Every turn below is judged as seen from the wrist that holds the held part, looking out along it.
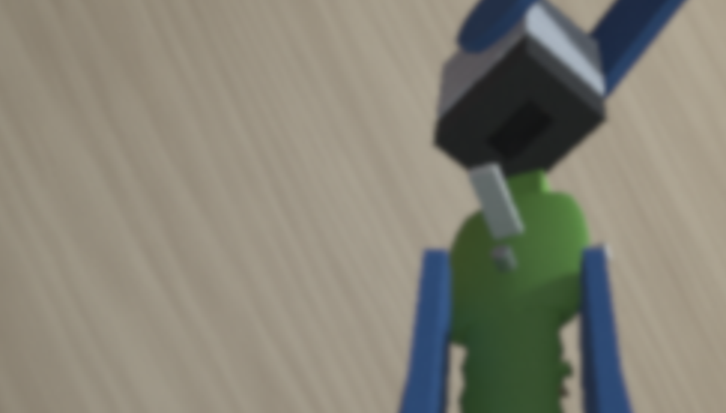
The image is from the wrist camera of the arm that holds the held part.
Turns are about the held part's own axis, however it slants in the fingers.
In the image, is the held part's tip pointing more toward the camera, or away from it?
Away
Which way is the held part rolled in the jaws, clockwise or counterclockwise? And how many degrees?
Counterclockwise, 18°
